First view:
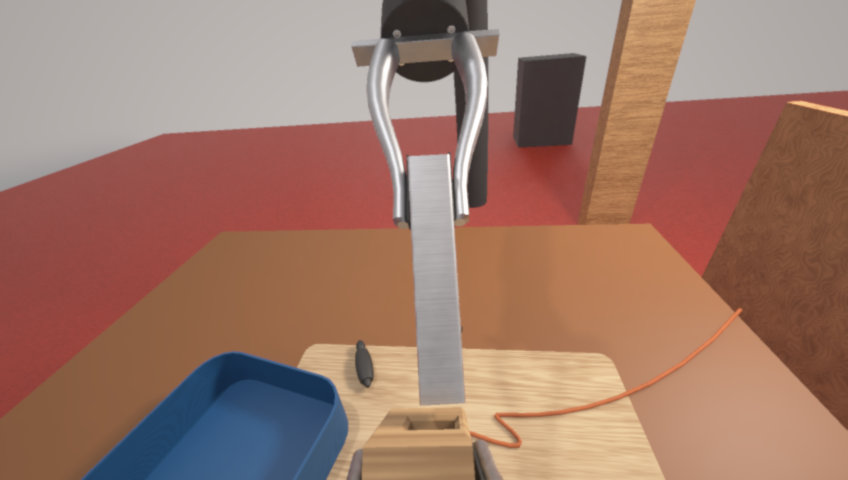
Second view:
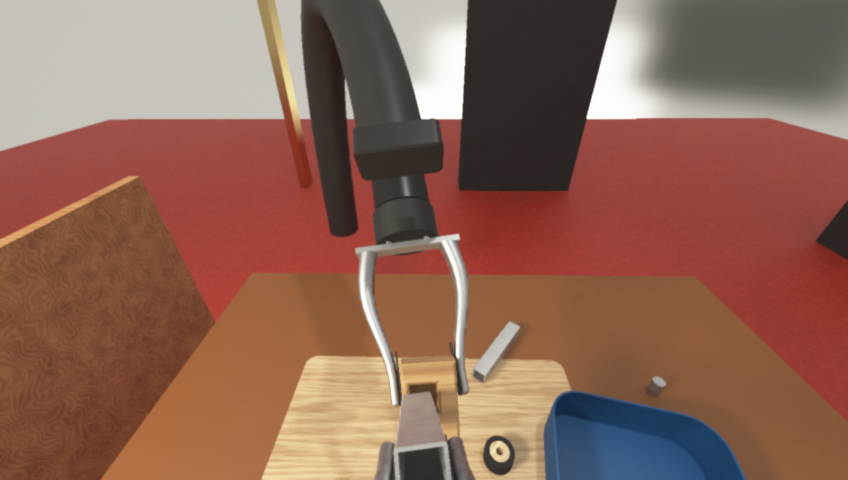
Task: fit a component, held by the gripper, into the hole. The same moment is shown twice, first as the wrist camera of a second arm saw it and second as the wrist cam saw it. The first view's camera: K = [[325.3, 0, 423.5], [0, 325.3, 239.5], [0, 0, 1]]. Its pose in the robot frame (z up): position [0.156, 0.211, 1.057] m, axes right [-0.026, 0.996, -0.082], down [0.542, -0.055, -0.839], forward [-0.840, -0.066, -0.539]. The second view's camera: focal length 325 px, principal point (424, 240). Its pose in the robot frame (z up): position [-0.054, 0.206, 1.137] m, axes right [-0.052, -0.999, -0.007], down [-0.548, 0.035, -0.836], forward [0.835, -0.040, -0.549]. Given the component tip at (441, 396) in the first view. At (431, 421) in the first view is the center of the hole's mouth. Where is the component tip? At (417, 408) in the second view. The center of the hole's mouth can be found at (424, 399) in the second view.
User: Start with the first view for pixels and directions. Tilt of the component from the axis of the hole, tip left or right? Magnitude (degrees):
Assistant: 1° right

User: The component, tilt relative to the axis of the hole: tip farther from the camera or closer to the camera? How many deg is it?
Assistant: 8° farther

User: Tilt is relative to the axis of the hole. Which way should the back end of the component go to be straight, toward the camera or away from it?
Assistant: Away from the camera, by 8°.

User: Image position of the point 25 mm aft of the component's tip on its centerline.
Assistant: (438, 340)

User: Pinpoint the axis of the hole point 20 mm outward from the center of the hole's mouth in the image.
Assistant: (429, 373)

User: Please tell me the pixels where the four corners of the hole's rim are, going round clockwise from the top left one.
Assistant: (411, 416), (454, 415), (455, 428), (405, 429)

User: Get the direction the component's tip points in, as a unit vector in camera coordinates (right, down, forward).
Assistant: [0.05, 0.99, -0.13]

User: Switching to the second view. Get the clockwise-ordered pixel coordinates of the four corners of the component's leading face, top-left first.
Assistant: (402, 395), (430, 391), (433, 423), (404, 427)

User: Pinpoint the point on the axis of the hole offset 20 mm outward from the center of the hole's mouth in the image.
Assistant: (425, 410)

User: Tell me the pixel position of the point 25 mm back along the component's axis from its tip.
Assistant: (418, 417)

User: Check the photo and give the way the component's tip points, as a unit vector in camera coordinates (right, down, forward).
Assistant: [-0.04, 0.28, 0.96]

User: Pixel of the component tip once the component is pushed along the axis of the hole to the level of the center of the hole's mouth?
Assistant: (417, 403)

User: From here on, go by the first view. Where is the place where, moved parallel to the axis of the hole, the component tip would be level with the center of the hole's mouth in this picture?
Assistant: (442, 420)
